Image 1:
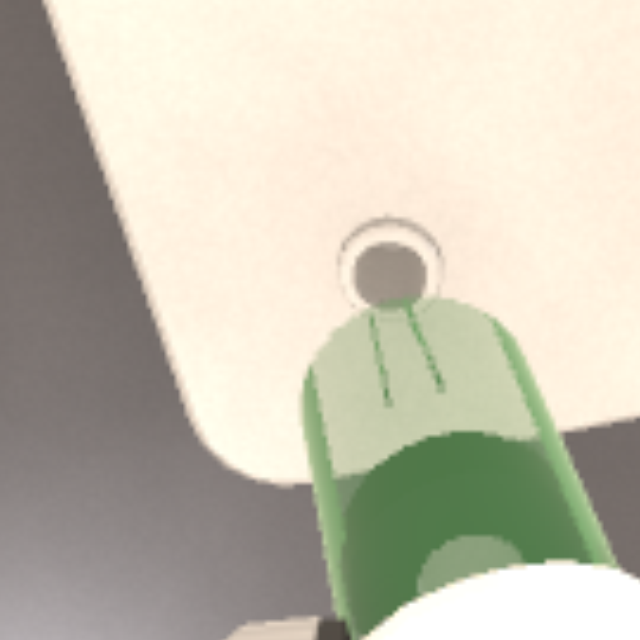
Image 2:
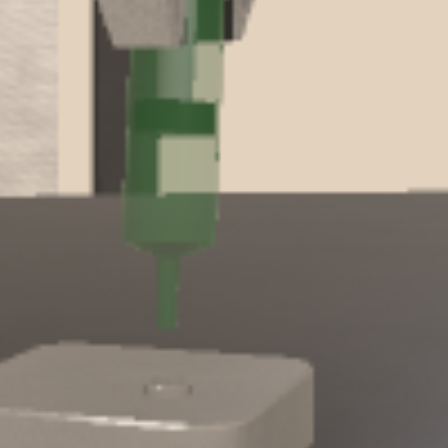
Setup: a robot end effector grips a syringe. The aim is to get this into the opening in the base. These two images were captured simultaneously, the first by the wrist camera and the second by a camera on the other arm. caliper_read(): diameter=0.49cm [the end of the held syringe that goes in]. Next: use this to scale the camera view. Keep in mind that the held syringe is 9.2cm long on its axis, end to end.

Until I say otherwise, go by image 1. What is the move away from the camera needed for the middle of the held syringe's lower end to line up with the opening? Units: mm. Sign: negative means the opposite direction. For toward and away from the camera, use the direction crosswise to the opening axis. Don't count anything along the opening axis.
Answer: 0.7
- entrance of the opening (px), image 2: (167, 381)
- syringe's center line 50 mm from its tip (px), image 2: (175, 83)
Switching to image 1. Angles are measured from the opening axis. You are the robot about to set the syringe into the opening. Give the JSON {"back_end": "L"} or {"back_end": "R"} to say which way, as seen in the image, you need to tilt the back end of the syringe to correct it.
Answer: {"back_end": "L"}
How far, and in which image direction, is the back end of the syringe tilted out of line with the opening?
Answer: 7.8° to the right
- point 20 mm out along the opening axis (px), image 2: (166, 284)
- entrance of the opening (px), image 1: (389, 276)
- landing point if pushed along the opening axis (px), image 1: (394, 270)
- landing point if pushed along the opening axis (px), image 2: (166, 380)
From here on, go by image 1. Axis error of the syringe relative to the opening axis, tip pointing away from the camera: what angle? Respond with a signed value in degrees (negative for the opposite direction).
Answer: 3.1
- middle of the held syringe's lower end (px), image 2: (165, 329)
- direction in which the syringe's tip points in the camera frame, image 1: [-0.19, -0.48, 0.86]
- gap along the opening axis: 10.7 mm
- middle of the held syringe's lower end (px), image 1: (392, 319)
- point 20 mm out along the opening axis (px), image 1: (385, 375)
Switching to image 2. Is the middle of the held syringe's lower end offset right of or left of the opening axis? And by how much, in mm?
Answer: left, 0.3 mm
